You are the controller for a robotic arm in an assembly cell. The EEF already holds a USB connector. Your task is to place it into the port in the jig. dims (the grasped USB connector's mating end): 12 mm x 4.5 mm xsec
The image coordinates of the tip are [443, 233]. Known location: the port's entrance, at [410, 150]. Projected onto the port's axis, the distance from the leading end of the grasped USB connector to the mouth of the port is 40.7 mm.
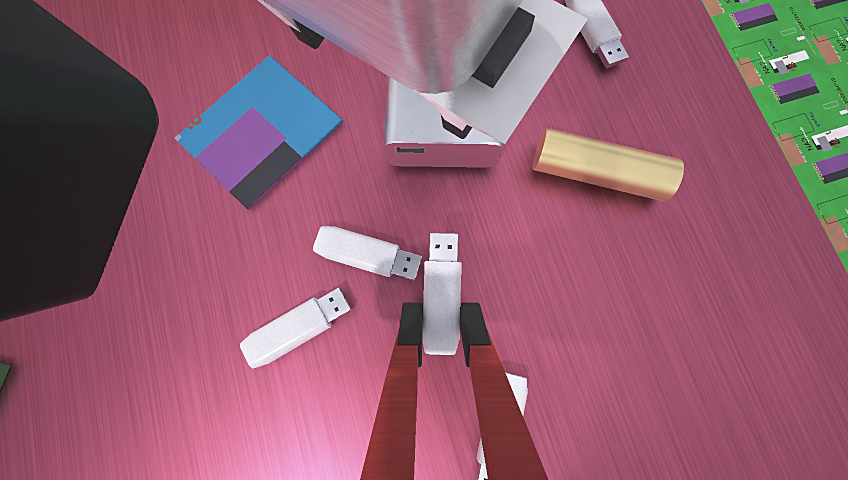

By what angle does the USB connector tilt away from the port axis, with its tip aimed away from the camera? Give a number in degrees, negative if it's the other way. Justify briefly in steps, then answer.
If it were straight, the USB connector would be seen about 77° from end-on
It's seen about 87° from end-on
Its tail end leans 87 - 77 = 10° away from the camera, so its tip points towards the camera
=> -10
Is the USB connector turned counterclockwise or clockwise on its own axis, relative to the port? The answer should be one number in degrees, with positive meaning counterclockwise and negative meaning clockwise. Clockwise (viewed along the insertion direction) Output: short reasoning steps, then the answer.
Across its tip, its midline runs from [430, 233] to [457, 234]
Matched to the port, that would run from [430, 233] to [457, 234]
So it's rolled about 0°
=> 0
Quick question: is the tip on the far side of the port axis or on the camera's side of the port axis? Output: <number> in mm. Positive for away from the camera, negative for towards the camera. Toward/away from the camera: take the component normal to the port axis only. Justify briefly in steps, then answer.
Tip at [443, 233], port at [410, 150]
Gap along the axis ≈ 40.7 mm
Pushed straight in, it lands at [444, 146]
Its miss has a component of 4.5 px towards the camera
Scale that way ≈ 0.94 px/mm
Offset = 4.5 / 0.94 = 4.8 mm
=> -4.8
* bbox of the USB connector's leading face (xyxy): [430, 232, 458, 234]
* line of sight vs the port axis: 65°
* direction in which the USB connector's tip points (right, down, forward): [0.03, -1.00, 0.03]
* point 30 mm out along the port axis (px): [408, 212]
